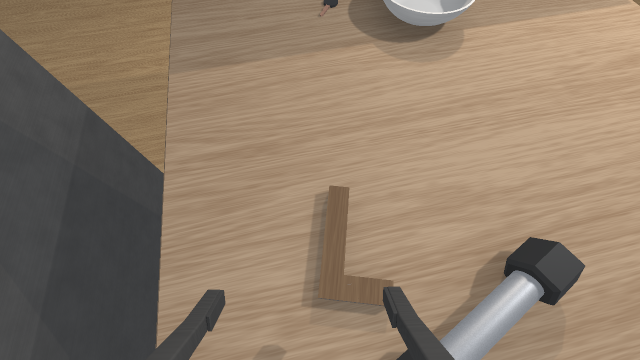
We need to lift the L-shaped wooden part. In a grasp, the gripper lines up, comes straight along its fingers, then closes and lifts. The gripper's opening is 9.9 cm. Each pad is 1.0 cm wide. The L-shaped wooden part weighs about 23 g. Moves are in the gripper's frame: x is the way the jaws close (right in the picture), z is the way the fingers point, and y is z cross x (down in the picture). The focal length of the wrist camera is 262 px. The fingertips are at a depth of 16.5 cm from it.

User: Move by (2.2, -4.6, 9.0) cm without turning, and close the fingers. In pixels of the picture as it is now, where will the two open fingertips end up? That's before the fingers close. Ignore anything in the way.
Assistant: (277, 187) and (385, 186)

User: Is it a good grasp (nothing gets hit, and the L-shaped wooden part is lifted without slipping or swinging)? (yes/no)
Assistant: no
